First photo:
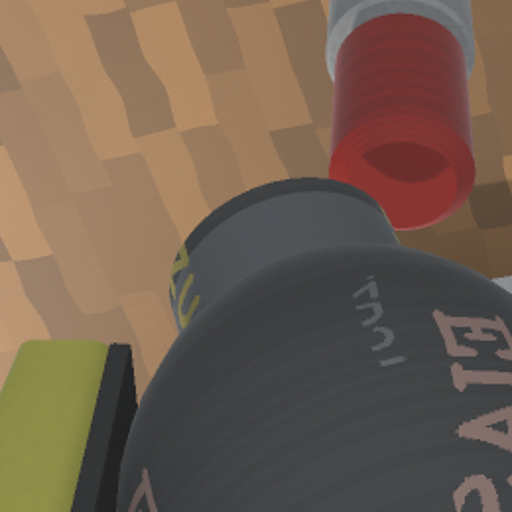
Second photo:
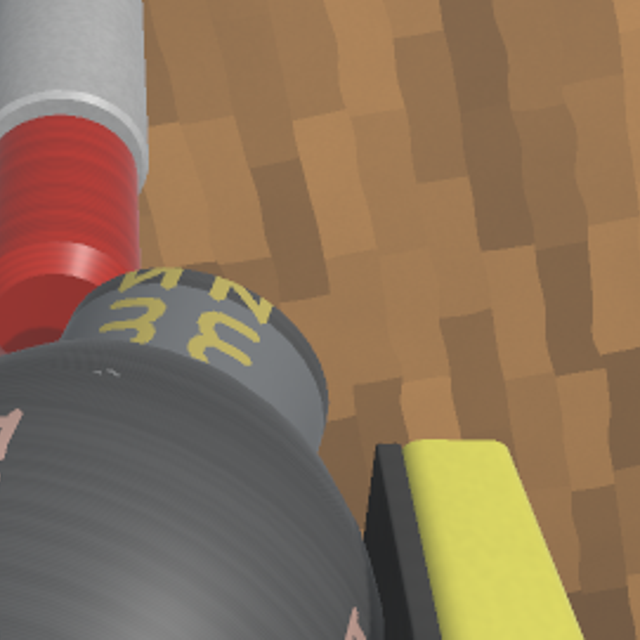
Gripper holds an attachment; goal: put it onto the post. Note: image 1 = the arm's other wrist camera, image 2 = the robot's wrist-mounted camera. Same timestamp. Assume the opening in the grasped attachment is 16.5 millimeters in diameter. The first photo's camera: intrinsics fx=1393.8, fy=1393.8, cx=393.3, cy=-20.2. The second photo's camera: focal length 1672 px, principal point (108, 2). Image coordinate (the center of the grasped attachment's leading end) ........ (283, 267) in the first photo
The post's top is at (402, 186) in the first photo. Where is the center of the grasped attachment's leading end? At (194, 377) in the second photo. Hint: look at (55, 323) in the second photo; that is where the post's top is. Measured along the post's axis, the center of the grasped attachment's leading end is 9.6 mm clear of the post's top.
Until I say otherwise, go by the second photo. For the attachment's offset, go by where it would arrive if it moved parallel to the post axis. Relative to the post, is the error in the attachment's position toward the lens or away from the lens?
Toward the lens
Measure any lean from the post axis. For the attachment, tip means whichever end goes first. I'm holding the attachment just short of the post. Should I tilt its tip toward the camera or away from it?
Toward the camera.
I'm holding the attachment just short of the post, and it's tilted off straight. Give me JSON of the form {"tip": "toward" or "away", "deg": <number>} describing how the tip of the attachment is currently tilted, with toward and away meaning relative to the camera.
{"tip": "away", "deg": 2}
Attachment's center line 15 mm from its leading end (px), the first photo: (324, 379)
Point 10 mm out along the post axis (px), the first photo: (403, 251)
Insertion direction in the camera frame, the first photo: [0.00, -0.51, 0.86]
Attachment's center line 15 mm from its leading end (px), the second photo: (142, 506)
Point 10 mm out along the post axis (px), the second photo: (53, 403)
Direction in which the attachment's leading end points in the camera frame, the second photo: [0.30, -0.46, 0.83]
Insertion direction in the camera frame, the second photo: [0.00, -0.51, 0.86]
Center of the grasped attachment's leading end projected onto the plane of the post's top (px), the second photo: (188, 301)
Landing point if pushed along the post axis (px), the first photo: (289, 204)
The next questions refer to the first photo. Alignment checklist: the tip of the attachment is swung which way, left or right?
left
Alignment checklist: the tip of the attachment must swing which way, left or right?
right
